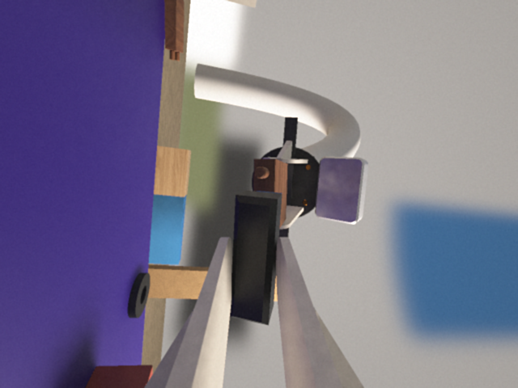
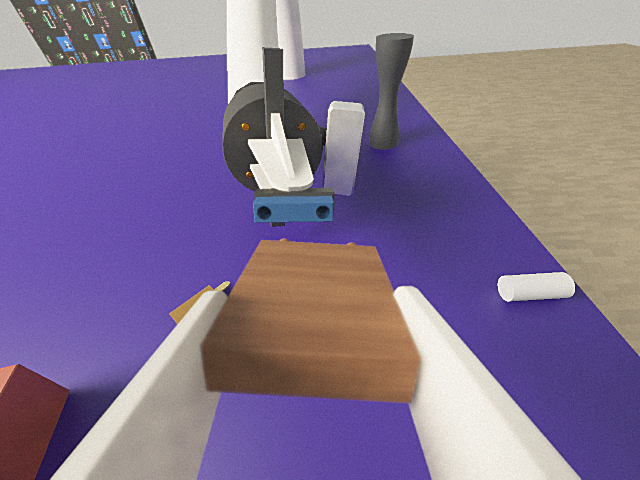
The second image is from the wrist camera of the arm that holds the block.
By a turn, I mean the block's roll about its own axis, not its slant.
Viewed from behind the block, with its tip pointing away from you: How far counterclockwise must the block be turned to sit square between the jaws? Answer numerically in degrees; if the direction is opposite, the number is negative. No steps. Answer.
+3
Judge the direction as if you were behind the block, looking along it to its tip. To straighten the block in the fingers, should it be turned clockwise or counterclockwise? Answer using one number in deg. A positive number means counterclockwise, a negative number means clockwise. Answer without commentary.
+3
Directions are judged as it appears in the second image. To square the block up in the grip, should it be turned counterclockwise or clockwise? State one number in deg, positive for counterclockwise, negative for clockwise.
+3
